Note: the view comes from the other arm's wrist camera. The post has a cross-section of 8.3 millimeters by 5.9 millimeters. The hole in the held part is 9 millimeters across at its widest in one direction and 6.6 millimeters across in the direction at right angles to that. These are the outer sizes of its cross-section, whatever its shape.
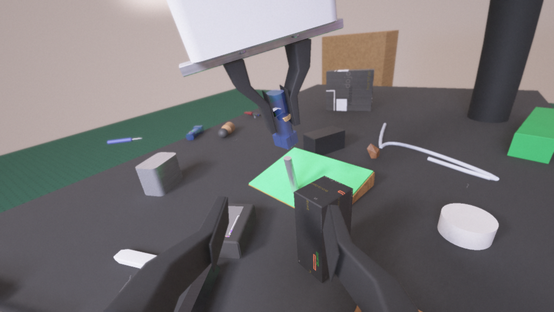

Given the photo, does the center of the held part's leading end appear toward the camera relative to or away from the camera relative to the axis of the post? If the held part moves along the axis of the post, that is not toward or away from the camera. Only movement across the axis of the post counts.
toward
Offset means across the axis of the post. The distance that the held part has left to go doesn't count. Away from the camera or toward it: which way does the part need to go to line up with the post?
away
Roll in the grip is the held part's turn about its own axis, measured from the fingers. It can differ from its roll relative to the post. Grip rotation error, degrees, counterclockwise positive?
+27°
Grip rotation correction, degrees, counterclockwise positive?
-27°
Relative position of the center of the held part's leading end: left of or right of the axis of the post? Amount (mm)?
2.3 mm right
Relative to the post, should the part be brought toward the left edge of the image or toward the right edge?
It should be brought toward the left edge.
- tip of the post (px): (287, 158)
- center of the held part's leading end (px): (286, 143)
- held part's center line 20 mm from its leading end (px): (281, 121)
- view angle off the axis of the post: 57 degrees
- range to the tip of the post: 23.2 cm
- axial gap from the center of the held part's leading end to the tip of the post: 24.8 mm
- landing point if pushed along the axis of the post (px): (292, 167)
